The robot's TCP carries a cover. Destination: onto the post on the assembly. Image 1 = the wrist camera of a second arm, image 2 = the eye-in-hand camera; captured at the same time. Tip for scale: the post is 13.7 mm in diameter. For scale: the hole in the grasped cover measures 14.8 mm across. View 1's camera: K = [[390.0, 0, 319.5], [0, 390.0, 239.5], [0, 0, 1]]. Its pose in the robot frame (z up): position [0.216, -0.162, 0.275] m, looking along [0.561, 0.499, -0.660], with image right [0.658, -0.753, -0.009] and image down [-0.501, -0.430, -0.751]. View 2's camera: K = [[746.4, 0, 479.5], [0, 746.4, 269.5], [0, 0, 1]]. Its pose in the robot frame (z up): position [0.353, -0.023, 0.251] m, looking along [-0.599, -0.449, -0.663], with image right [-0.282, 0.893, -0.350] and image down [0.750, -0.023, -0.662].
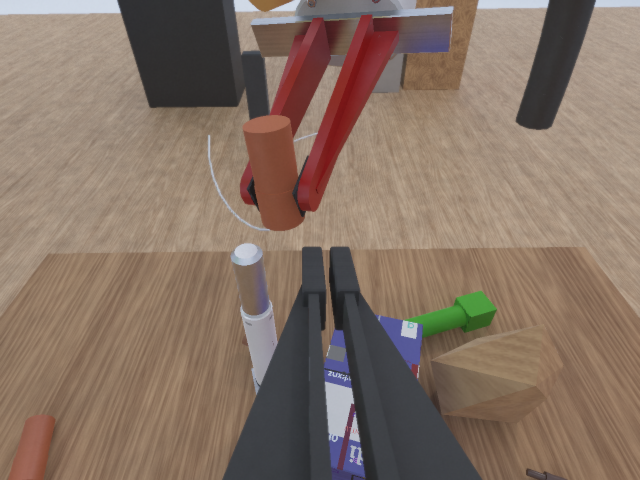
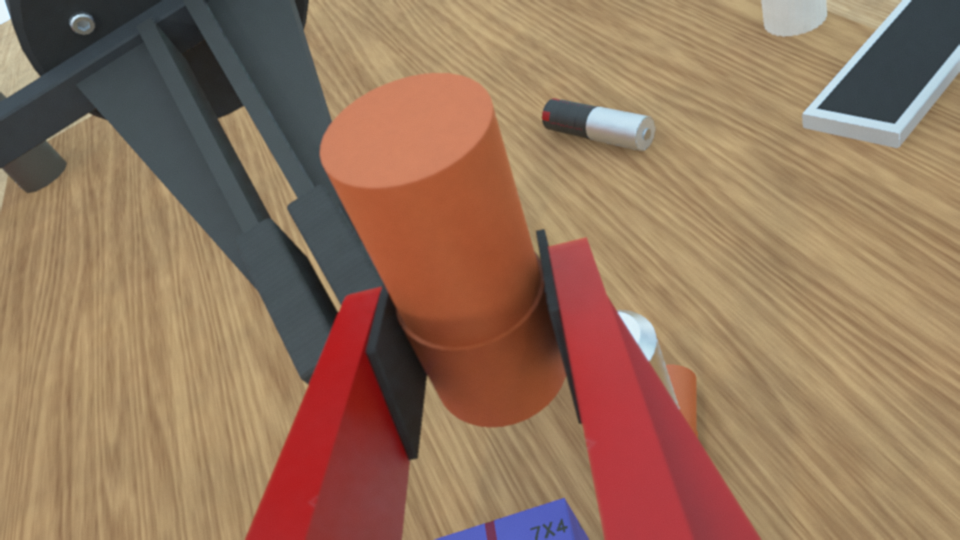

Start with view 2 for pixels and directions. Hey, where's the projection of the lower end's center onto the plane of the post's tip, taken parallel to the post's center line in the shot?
[530, 419]

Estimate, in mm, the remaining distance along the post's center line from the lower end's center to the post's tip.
13 mm

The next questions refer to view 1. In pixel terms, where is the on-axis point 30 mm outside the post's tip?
[235, 192]

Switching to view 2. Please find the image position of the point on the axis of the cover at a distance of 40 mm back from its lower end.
[407, 132]

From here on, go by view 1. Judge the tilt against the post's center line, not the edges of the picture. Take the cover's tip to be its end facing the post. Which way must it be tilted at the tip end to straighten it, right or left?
left

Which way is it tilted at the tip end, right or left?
right

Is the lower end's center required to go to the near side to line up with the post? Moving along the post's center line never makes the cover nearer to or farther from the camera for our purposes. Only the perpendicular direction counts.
yes

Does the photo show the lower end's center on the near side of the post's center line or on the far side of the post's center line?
far side

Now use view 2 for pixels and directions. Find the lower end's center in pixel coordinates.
[501, 368]

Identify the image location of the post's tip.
[608, 336]

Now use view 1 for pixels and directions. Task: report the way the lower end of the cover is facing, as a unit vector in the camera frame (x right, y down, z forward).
[0.10, 0.80, 0.60]

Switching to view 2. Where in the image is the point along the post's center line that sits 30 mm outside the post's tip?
[551, 192]

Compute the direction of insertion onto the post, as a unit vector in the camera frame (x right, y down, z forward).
[0.35, 0.66, 0.66]

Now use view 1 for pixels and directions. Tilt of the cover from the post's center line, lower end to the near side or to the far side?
near side

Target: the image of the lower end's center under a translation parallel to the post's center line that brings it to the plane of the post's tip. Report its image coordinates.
[285, 241]

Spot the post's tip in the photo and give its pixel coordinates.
[246, 250]

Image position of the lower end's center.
[283, 218]
